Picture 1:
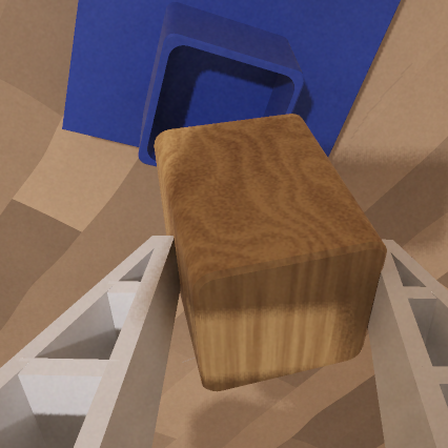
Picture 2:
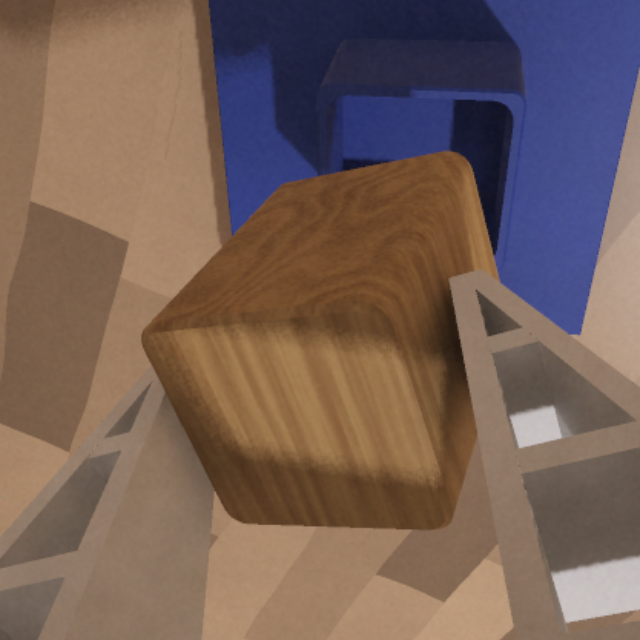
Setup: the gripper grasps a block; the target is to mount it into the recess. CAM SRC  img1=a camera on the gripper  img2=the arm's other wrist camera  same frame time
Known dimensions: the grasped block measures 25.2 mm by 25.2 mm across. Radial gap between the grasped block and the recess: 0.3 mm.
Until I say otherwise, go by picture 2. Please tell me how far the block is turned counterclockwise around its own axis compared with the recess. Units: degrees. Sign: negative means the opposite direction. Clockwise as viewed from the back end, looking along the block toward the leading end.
+19
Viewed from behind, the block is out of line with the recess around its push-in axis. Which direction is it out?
Counterclockwise
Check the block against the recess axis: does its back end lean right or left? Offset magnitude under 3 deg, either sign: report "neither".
Left
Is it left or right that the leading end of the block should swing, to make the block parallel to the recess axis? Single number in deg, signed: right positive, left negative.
-11
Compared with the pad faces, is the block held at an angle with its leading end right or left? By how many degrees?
18 deg right
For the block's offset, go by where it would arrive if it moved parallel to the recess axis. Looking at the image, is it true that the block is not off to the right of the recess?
Yes
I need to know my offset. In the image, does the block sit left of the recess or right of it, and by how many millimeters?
Left of it, 1.3 mm
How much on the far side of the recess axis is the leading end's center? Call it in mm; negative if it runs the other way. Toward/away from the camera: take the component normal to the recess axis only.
-0.5
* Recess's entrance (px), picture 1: [219, 120]
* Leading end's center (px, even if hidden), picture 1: [231, 182]
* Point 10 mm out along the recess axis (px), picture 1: [222, 143]
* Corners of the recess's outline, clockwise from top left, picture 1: [172, 41], [299, 79], [258, 185], [144, 158]
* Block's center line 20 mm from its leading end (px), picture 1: [263, 259]
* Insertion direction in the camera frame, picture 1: [-0.12, -0.63, 0.77]
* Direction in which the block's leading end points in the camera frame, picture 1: [-0.28, -0.67, 0.68]
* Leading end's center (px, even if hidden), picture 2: [392, 260]
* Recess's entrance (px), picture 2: [414, 184]
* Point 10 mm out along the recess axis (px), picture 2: [409, 217]
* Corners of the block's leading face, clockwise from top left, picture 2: [275, 188], [463, 151], [508, 333], [335, 348]
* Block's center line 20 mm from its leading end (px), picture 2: [339, 352]
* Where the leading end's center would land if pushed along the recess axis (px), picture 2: [406, 180]
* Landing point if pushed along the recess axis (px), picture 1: [223, 124]
